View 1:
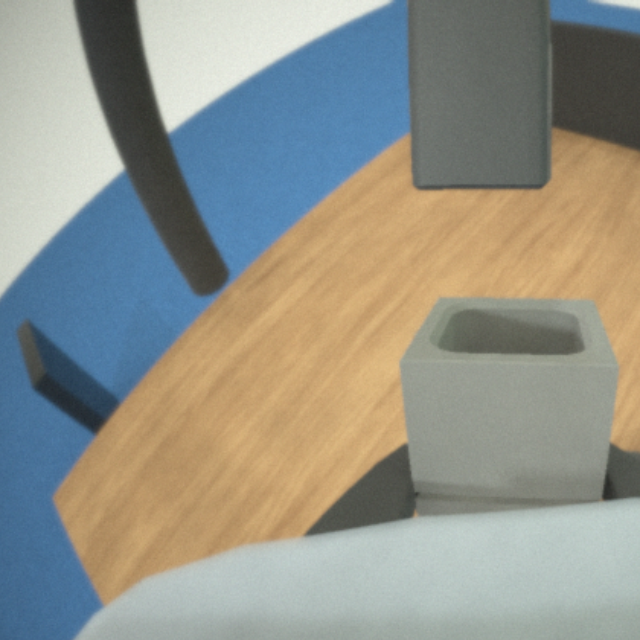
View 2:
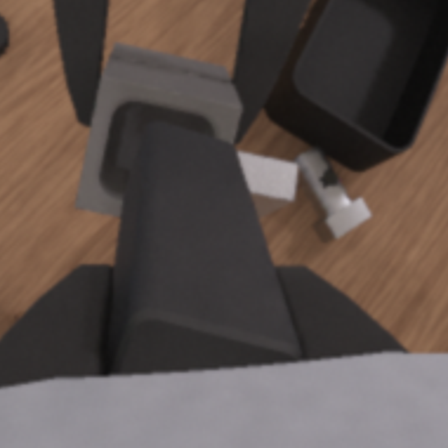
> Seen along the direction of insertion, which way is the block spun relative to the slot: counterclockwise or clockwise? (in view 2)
It's spun clockwise.
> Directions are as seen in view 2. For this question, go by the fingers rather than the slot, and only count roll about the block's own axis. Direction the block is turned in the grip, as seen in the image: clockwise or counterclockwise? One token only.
clockwise
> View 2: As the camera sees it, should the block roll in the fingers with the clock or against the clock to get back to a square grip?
against the clock
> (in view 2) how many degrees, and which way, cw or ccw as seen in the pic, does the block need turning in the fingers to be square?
17° ccw
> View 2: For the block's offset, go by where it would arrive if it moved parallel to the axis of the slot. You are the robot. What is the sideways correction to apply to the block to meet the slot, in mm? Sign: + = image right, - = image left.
-5.5 mm
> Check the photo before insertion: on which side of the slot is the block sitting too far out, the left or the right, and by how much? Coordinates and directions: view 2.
The right, 5.5 mm
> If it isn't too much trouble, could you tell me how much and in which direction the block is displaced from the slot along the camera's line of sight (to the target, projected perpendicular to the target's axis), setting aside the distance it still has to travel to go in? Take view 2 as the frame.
5.2 mm toward the camera
